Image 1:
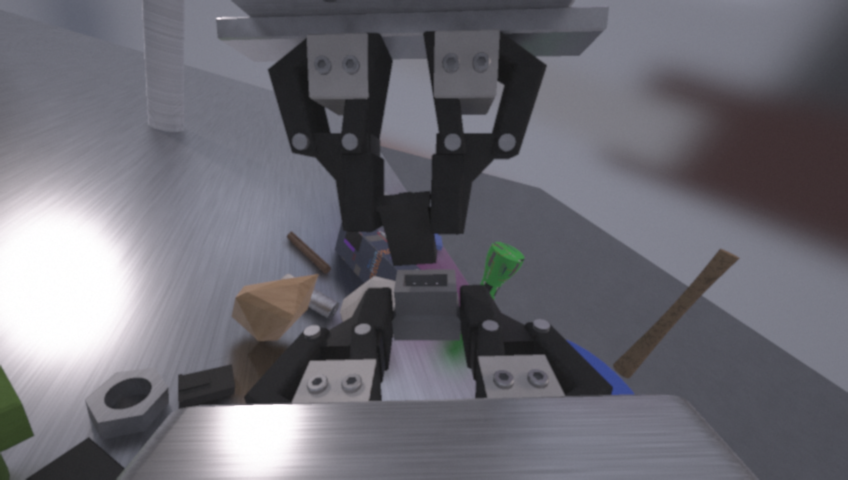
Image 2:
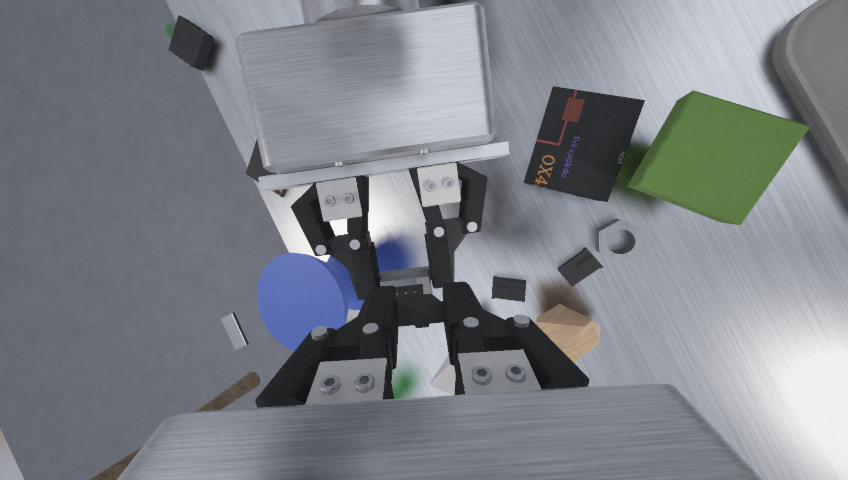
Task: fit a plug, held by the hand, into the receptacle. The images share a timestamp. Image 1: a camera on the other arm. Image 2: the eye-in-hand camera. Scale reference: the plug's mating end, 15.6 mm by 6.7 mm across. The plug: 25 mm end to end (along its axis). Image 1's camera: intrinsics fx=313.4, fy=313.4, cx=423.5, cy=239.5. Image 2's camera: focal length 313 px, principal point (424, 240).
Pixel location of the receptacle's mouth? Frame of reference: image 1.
(425, 280)

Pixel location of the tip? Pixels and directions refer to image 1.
(415, 259)

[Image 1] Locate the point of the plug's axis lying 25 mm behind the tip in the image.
(403, 198)

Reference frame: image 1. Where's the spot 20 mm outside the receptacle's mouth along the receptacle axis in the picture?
(423, 232)

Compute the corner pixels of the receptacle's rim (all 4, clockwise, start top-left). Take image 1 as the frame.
(404, 274), (447, 274), (448, 286), (402, 286)

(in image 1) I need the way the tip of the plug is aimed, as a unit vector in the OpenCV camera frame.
[0.15, 0.82, 0.56]

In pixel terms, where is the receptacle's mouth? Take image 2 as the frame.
(405, 293)

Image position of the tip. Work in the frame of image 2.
(414, 302)

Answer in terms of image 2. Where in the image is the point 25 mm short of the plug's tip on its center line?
(421, 314)

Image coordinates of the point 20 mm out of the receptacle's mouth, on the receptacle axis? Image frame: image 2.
(404, 305)

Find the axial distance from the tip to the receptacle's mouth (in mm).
7.4 mm

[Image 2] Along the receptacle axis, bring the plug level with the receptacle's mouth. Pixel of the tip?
(414, 298)

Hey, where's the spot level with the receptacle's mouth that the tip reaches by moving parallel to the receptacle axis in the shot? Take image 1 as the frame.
(416, 276)

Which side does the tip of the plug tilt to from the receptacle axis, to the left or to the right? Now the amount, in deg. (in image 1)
Right, 7°

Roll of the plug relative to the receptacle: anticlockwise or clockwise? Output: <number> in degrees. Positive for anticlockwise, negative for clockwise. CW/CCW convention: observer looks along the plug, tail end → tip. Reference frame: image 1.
-3

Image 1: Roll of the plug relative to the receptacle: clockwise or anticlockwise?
Clockwise

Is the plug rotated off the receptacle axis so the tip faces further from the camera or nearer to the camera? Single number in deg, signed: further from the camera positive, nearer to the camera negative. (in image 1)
4

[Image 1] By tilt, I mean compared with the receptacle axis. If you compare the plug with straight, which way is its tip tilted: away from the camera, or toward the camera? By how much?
Away from the camera, 4 degrees

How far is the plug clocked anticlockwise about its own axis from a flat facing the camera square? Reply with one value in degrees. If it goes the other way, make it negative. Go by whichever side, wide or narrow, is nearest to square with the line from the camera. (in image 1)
-13

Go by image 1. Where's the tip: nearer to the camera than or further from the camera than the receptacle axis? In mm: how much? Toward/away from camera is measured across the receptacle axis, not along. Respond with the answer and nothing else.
Further, 2.9 mm

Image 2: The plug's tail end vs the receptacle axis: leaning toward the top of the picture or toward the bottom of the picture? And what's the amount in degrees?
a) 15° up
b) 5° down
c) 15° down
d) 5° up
d

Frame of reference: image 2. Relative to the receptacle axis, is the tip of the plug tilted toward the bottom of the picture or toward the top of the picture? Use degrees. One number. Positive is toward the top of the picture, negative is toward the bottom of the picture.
-5
